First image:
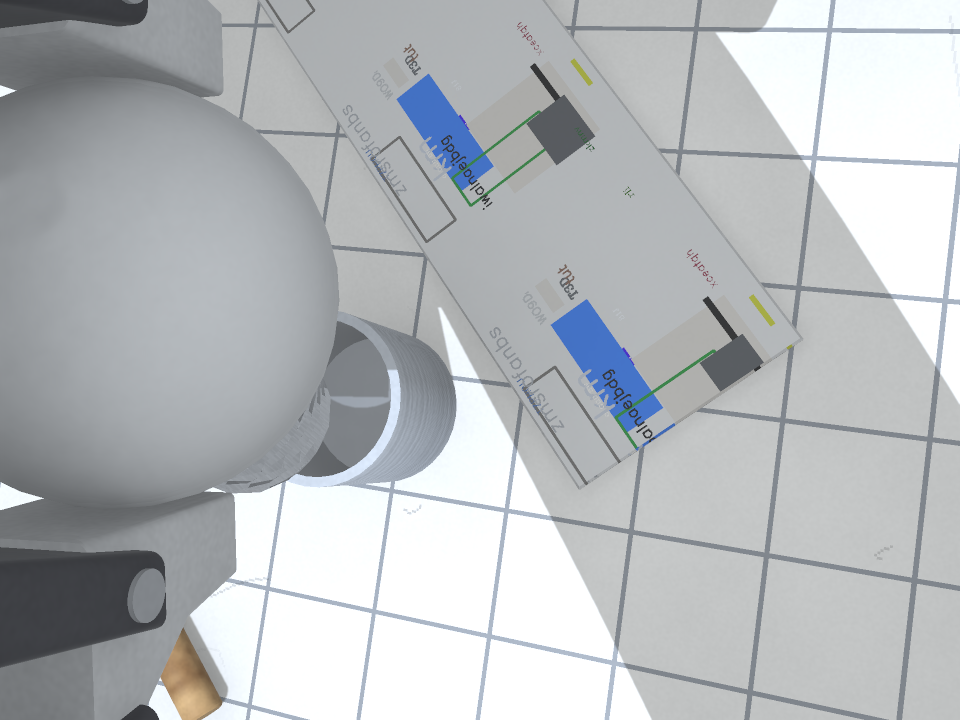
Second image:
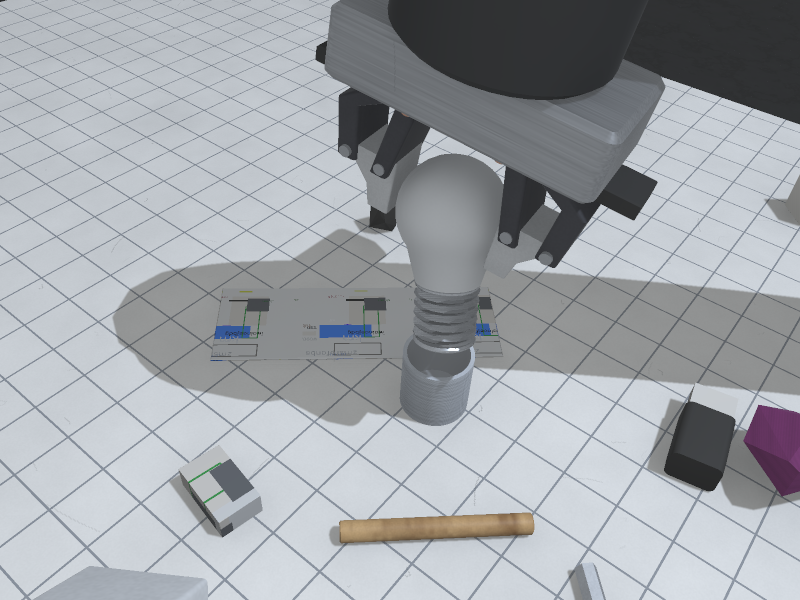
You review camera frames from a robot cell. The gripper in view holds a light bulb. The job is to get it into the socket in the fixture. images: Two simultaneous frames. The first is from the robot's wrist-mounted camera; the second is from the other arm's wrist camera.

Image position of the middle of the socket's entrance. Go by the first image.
(317, 397)
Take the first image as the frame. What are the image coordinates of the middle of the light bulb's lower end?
(251, 413)
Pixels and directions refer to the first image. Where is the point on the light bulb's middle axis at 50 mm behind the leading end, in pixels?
(138, 307)
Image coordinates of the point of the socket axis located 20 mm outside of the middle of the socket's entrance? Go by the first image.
(256, 389)
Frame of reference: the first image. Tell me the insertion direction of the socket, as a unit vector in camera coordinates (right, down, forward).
[0.28, 0.10, 0.95]
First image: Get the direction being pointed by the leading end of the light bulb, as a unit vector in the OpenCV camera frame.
[-0.01, 0.28, 0.96]
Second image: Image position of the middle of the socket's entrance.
(439, 353)
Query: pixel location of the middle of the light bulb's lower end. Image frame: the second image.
(443, 339)
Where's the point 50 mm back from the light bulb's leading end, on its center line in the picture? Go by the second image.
(451, 220)
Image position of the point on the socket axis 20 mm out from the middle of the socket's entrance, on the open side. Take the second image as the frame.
(443, 319)
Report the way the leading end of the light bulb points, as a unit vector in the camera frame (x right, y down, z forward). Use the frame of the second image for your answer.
[-0.03, 0.92, 0.40]
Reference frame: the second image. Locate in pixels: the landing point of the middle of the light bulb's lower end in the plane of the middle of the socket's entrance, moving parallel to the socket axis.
(440, 362)
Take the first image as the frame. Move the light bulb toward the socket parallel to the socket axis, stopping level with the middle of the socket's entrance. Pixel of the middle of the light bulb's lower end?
(293, 416)
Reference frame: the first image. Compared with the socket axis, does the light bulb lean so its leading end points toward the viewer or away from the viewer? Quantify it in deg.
Away, 16 deg
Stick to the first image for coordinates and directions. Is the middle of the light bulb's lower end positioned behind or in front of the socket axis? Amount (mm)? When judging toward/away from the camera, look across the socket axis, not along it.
Behind, 4.1 mm
